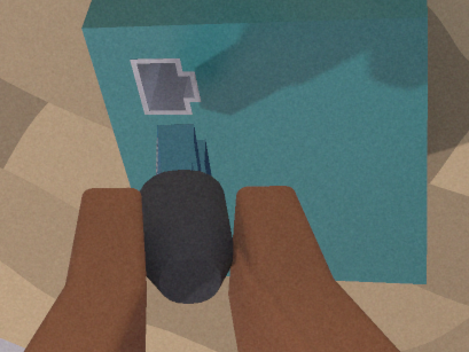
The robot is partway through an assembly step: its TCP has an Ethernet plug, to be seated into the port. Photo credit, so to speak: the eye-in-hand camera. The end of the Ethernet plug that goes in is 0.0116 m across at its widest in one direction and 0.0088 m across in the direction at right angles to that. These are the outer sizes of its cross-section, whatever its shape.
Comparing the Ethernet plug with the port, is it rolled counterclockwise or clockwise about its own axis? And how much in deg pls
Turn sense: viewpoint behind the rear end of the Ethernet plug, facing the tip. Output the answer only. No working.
11 deg clockwise

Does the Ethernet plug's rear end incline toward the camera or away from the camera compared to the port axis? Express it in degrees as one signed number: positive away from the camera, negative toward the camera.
-15

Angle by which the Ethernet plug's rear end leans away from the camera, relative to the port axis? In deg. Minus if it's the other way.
-15

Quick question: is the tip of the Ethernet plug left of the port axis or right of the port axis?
right

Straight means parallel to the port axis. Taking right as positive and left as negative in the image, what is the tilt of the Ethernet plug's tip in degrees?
-11°

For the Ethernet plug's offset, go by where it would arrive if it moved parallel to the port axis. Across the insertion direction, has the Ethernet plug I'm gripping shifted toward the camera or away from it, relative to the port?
It has shifted away from the camera.

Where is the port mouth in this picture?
[161, 87]

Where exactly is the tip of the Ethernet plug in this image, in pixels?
[174, 150]

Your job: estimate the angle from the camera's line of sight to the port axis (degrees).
45

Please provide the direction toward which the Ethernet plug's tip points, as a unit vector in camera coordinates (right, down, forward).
[-0.03, -0.51, 0.86]

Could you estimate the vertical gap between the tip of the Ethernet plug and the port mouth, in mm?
10.8

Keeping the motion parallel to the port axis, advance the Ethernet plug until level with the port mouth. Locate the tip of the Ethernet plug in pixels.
[183, 108]

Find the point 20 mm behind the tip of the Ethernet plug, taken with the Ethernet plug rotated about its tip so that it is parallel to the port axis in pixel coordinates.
[155, 238]
